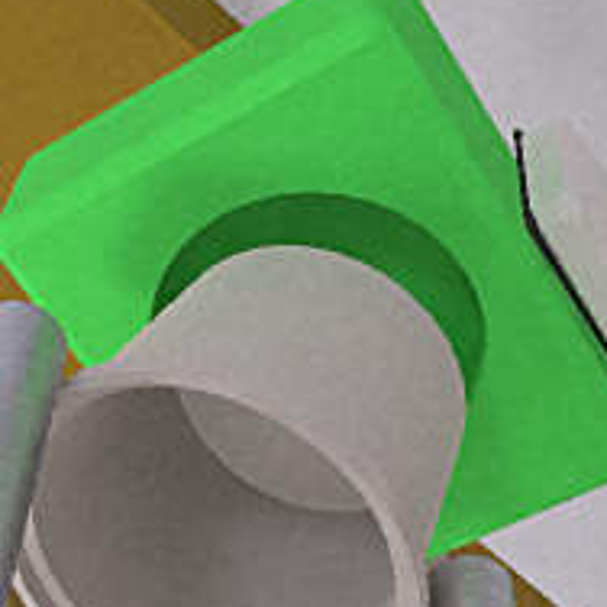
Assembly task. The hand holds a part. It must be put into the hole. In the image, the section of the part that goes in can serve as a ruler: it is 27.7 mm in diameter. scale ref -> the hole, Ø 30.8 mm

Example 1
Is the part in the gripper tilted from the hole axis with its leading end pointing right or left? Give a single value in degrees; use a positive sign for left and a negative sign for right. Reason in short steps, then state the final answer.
Leading end at (312, 386)
20 mm back along its center line: (230, 517)
If it were straight, that would be at (293, 522)
The difference has a component of 63.3 px left
At about 12.58 px/mm, that's 63.3 / 12.58 = 5.0 mm
Its rear end leans asin(5.0 / 20) = 14° that way, so its leading end points right
=> -14

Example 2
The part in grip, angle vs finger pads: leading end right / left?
right

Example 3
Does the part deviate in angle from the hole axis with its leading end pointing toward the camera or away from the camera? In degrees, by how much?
toward, 3°

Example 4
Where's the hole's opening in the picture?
(315, 345)

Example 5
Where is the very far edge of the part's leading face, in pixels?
(297, 506)

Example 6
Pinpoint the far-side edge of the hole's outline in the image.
(296, 480)

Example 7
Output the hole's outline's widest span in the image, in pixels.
338 px

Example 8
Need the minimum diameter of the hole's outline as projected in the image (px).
288 px

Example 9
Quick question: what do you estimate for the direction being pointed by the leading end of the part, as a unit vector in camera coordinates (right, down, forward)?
[0.38, -0.58, 0.72]

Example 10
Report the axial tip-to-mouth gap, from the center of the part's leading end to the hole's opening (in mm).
6.9 mm

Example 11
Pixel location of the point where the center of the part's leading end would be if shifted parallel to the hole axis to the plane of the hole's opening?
(318, 345)

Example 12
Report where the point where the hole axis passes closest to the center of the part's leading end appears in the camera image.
(309, 386)
